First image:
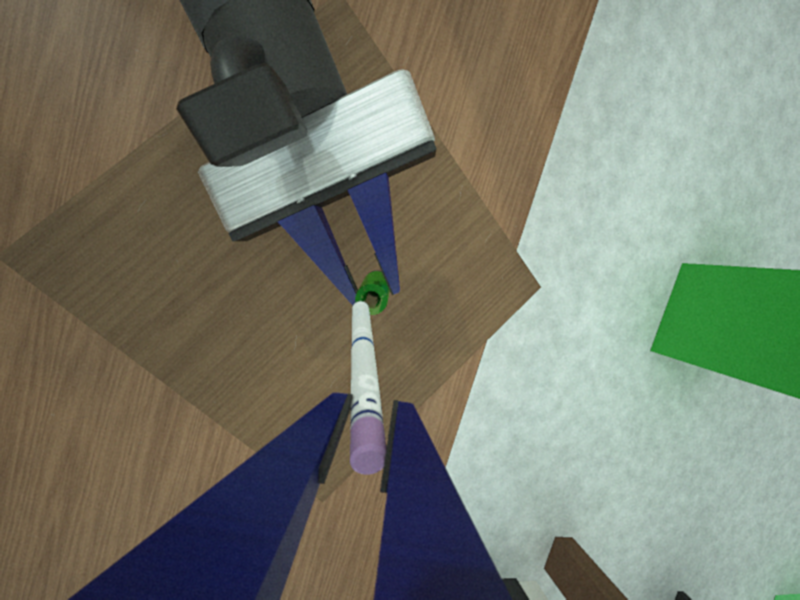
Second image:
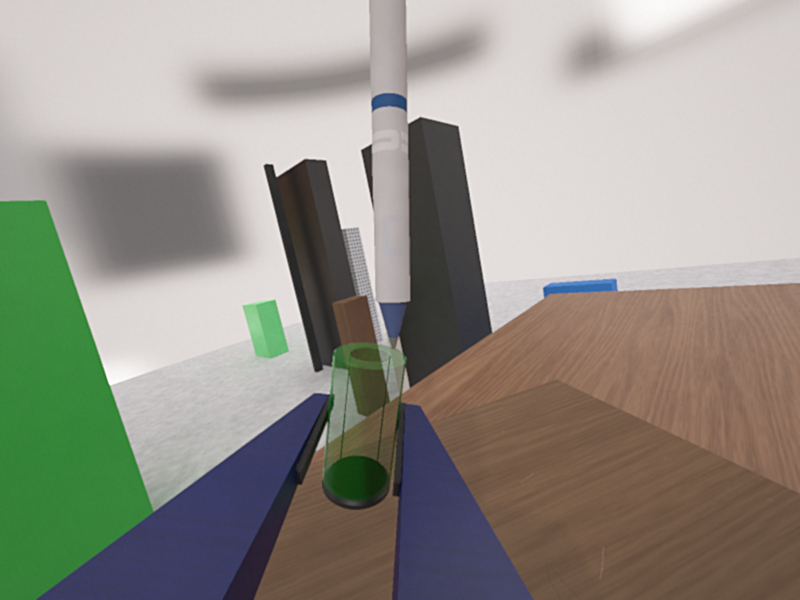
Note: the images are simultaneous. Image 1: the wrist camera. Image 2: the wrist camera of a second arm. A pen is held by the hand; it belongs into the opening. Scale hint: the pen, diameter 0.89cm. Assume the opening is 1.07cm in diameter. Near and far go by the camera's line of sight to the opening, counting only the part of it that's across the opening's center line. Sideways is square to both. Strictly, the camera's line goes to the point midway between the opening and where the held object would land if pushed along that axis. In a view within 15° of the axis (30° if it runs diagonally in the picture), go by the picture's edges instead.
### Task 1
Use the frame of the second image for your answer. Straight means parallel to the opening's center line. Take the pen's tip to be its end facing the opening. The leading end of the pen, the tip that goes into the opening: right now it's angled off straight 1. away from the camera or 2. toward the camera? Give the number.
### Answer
2

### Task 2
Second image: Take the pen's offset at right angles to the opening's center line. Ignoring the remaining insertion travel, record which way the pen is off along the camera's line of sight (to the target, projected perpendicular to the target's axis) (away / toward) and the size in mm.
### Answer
Toward, 2.2 mm

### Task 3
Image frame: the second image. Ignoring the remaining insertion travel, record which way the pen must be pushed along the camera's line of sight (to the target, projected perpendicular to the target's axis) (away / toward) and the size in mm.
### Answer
Away, 2.2 mm

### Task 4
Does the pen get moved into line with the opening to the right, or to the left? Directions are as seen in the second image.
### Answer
left

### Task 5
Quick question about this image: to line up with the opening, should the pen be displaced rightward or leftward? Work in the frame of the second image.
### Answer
It should be displaced leftward.

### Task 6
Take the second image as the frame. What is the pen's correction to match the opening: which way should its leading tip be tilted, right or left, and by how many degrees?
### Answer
Left, 7.5 degrees

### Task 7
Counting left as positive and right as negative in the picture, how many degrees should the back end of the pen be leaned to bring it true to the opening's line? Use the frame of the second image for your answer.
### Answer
-7.5°
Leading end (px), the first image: x=360, y=302
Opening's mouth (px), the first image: x=371, y=299
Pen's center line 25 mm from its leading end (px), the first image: x=361, y=317
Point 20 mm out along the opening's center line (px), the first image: x=367, y=310
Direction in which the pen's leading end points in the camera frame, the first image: [-0.15, -0.29, 0.94]
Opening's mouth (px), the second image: x=370, y=353
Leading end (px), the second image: x=393, y=348
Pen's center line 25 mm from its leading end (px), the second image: x=391, y=251
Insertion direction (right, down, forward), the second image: [-0.12, 0.98, 0.16]
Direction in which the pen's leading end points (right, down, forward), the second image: [0.01, 1.00, 0.08]
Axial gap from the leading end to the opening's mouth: 0.28 cm
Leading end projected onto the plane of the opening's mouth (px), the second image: x=392, y=358
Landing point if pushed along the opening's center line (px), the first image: x=360, y=300
